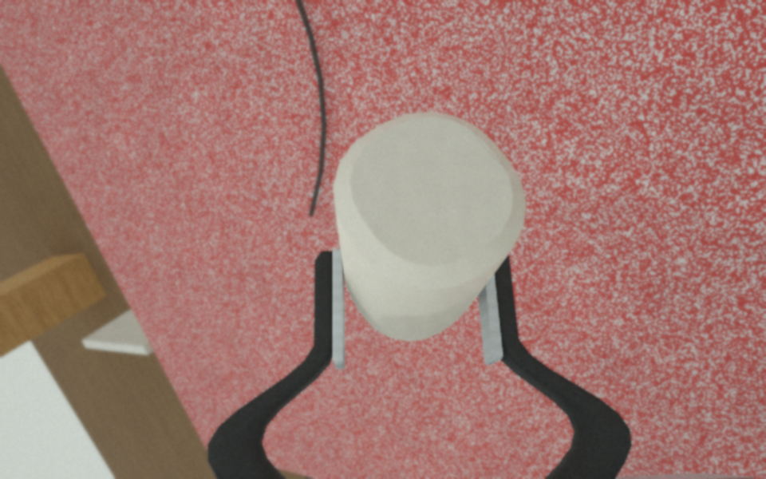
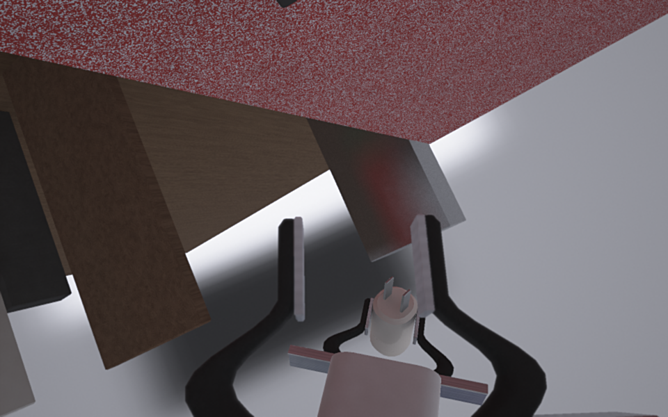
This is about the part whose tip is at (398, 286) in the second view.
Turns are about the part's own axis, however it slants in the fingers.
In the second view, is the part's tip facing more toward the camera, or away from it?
toward

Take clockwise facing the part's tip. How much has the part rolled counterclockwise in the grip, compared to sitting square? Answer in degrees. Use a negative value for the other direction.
-32

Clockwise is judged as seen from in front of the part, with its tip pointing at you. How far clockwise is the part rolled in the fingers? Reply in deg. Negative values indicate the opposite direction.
32

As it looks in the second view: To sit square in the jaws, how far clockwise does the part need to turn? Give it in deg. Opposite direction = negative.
-32

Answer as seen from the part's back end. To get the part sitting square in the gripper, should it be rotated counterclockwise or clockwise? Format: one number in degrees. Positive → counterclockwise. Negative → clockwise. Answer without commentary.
-32
